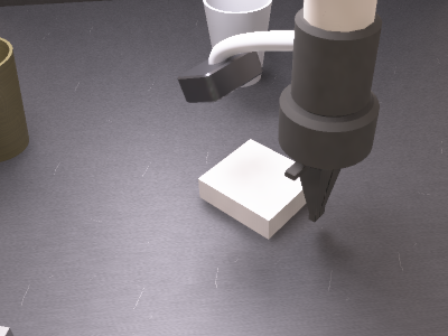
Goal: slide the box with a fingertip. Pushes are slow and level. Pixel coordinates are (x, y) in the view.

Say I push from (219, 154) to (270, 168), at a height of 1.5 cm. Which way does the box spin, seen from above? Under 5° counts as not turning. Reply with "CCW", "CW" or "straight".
CW

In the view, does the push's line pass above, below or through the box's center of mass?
Above it

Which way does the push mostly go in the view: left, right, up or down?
right
